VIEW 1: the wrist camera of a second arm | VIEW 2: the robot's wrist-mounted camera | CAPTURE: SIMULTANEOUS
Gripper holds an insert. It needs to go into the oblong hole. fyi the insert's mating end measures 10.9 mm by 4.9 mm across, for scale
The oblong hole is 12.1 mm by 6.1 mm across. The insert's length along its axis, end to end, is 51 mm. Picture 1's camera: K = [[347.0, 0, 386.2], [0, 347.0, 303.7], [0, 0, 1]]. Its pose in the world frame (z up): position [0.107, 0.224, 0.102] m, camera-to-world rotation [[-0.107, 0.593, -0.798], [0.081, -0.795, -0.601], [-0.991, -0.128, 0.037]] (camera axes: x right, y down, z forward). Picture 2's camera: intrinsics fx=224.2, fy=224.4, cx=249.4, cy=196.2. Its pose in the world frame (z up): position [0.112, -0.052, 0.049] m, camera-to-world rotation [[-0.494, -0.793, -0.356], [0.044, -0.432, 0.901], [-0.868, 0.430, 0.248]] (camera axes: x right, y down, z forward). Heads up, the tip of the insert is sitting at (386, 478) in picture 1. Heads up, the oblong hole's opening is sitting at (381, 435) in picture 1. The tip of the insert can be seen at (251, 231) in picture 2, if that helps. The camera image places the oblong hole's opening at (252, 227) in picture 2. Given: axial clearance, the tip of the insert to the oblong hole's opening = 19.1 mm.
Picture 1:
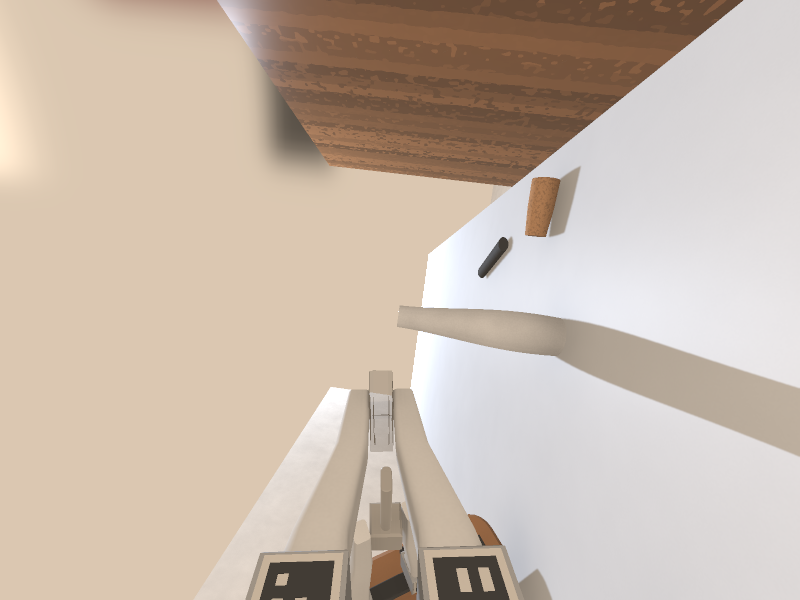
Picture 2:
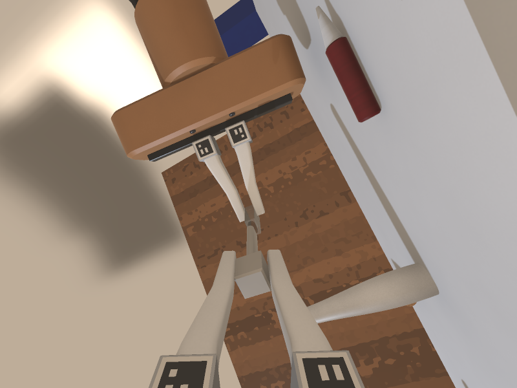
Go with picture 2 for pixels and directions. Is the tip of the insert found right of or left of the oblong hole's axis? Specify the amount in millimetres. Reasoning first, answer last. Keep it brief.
Leading end at (251, 231), oblong hole at (252, 227)
Gap along the axis ≈ 19.1 mm
Pushed straight in, it lands at (251, 219)
Its miss has a component of 1.0 px left
Scale that way ≈ 1.26 px/mm
Offset = 1.0 / 1.26 = 0.8 mm
=> 0.8 mm left
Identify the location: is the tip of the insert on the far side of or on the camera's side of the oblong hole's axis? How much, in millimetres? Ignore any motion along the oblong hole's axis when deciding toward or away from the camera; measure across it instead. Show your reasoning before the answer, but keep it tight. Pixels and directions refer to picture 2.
Picture 2: leading end at (251, 231), oblong hole at (252, 227)
Picture 1: leading end at (386, 478), oblong hole at (381, 435)
Let g be the gap along the axis, d the offset away from picture 2's camera, and s the offset to the right in picture 2
s ≈ -0.8 mm
In picture 2 it looks 2.9 mm out along the axis: 0.47 g + 0.88 d = 2.9
In picture 1 it looks 16.7 mm out along the axis: 0.59 g - 0.76 d - 0.28 s = 16.7
Solving: g = 19.1 mm, d = -6.9 mm
=> 6.9 mm to the camera's side
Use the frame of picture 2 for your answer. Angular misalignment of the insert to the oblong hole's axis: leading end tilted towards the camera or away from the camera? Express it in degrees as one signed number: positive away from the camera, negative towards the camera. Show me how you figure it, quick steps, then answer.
If it were straight, the insert would be seen about 29° from end-on
It's seen about 31° from end-on
Its tail end leans 31 - 29 = 2° away from the camera, so its leading end points towards the camera
=> -2
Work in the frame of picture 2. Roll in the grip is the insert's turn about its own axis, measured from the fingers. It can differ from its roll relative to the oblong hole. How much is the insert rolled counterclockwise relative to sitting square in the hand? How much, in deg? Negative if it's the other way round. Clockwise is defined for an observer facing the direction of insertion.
20
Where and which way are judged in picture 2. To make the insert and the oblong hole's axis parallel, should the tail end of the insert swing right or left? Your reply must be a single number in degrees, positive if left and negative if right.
0
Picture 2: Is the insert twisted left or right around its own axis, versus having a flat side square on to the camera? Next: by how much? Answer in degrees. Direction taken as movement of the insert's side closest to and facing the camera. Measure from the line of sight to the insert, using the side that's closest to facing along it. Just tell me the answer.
20° left
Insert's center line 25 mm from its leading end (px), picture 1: (385, 507)
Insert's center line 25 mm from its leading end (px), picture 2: (252, 253)
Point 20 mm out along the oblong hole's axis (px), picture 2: (253, 240)
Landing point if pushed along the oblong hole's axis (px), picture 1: (386, 450)
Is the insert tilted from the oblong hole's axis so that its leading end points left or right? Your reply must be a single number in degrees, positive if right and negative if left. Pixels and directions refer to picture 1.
1
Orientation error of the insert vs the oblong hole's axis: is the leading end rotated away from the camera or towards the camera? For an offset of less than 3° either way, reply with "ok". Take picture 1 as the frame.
ok
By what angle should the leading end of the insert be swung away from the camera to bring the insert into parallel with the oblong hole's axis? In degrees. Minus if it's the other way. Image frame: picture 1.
1
